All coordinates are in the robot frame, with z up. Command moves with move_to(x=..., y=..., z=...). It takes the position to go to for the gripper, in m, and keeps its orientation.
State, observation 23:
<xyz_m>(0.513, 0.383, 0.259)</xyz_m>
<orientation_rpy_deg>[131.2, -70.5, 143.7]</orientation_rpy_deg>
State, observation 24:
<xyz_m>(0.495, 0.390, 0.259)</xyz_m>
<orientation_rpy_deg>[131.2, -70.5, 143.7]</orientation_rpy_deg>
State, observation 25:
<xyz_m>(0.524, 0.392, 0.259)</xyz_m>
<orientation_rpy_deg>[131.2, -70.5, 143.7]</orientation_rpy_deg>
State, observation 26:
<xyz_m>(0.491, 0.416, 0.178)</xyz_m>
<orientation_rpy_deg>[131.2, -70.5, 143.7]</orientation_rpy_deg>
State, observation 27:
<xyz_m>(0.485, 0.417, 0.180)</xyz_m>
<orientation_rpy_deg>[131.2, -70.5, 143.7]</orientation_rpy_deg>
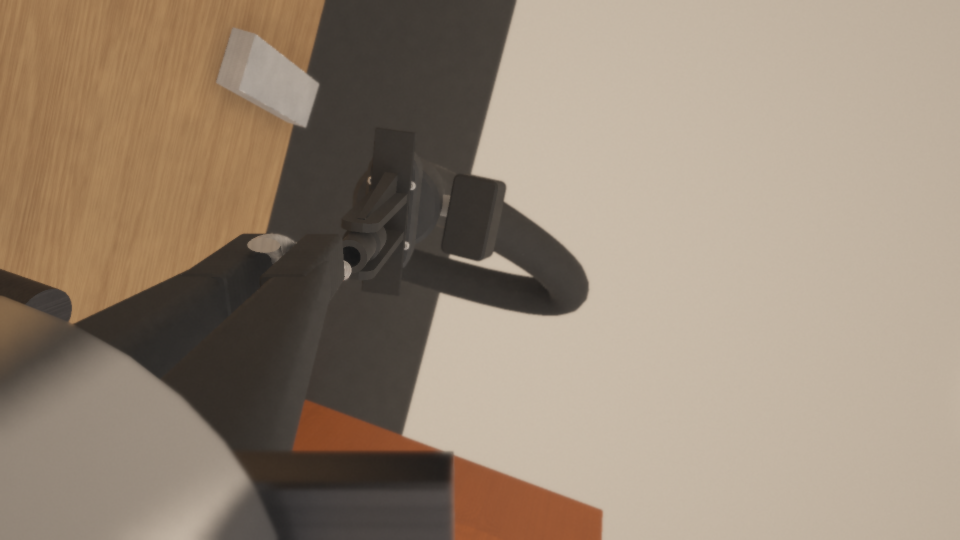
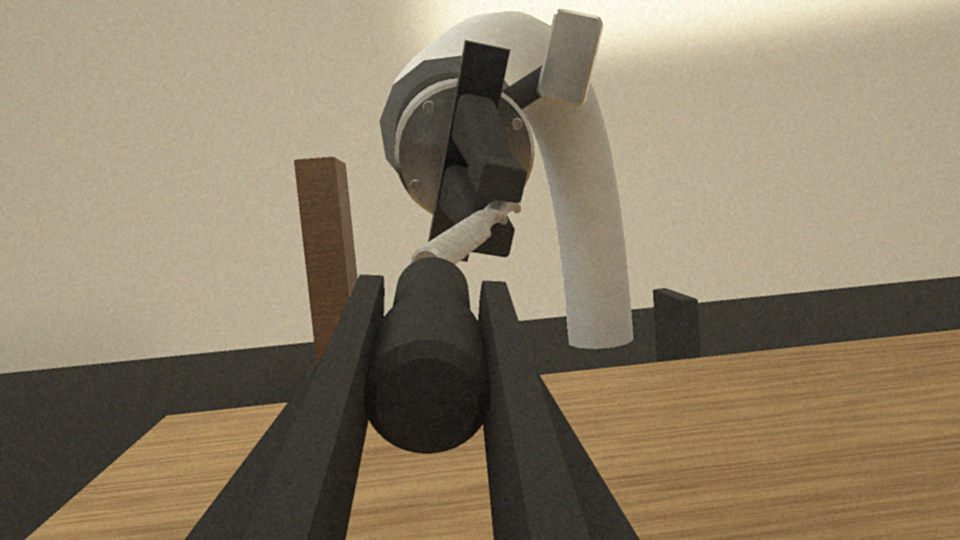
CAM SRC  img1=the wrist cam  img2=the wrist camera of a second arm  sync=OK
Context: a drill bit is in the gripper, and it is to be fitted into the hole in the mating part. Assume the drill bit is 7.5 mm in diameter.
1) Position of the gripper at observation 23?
(0.513, 0.383, 0.259)

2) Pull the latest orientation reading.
[131.2, -70.5, 143.7]

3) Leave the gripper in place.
move_to(x=0.485, y=0.417, z=0.180)
